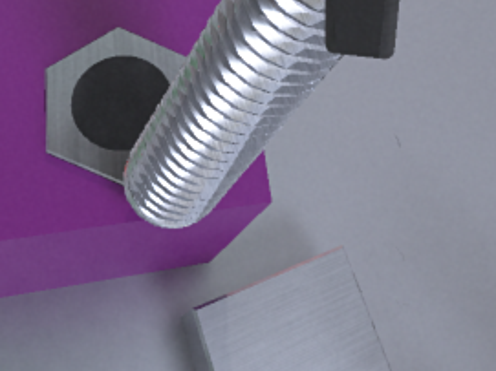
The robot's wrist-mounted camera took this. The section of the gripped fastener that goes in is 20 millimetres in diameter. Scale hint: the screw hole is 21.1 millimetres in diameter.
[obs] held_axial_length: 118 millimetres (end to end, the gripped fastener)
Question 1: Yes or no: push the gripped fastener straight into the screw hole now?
No. Swing the gripped fastener's tail end 5° to the left and 10° toward the viewer, pivoting on its lower end. Move the gripped fastener 14.7 mm to the left and 13.8 mm away from the viewer. Then guide it straight in.
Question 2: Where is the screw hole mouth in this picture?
(123, 101)
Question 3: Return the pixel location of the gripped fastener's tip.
(171, 180)
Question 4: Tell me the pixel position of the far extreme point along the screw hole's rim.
(140, 58)
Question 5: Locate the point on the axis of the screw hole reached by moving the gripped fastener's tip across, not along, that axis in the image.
(124, 95)
